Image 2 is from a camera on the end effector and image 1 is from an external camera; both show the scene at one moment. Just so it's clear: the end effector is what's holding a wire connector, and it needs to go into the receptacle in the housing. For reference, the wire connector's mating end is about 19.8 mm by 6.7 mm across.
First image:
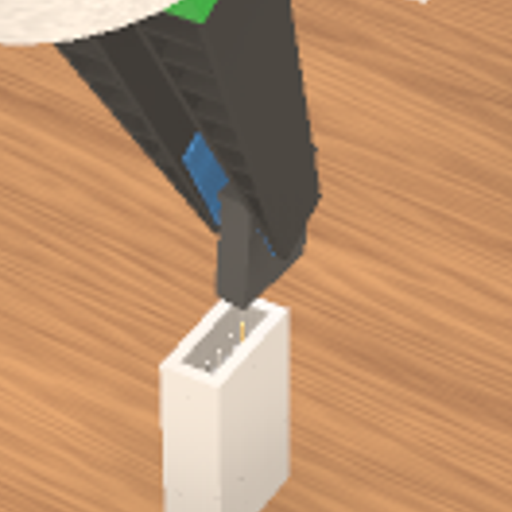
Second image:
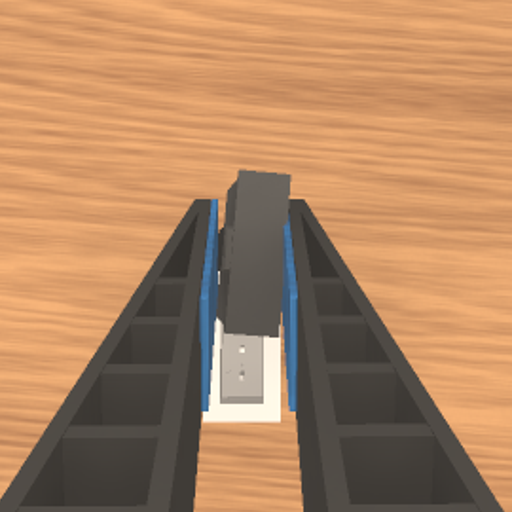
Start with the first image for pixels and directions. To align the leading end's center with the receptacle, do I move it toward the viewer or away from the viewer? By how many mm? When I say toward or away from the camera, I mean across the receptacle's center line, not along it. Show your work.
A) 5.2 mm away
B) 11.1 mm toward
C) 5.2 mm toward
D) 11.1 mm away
Leading end at (259, 275), receptacle at (225, 337)
Gap along the axis ≈ 5.5 mm
Pushed straight in, it lands at (260, 298)
Its miss has a component of 38.6 px away from the viewer
Scale that way ≈ 3.48 px/mm
Offset = 38.6 / 3.48 = 11.1 mm
So: B
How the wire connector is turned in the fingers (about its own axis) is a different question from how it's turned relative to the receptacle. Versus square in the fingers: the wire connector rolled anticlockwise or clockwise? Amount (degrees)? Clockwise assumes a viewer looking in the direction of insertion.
clockwise, 5 deg
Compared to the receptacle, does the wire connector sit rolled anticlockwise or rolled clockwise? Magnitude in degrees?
clockwise, 5 deg
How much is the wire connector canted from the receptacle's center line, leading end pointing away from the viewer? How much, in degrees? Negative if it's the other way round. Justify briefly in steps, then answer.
Leading end at (259, 275)
10 mm back along its center line: (262, 236)
If it were straight, that would be at (259, 233)
The difference has a component of 2.6 px toward the viewer
At about 3.39 px/mm, that's 2.6 / 3.39 = 0.8 mm
Its tail end leans asin(0.8 / 10) = 5° that way, so its leading end points away from the viewer
So: +5
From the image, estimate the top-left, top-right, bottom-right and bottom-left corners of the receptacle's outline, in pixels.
(236, 300), (268, 312), (213, 374), (180, 361)
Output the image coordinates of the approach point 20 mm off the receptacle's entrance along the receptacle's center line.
(223, 253)
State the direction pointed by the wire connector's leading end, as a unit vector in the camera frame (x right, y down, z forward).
[-0.04, 0.77, 0.63]
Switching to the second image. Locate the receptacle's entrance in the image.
(242, 337)
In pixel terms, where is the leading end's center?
(241, 254)
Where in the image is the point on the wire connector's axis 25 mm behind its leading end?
(257, 252)
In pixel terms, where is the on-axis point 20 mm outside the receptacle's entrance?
(241, 342)
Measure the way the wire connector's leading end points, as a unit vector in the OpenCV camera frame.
[-0.11, 0.26, 0.96]
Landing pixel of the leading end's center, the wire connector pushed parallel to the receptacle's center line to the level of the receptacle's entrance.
(242, 255)
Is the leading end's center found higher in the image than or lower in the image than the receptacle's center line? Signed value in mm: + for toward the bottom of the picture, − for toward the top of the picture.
-13.0
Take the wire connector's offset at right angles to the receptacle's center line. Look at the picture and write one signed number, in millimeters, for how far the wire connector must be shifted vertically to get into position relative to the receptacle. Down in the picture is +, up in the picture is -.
+13.0 mm
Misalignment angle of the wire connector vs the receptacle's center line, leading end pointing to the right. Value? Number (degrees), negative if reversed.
-5
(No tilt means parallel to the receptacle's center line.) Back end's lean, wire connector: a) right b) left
a
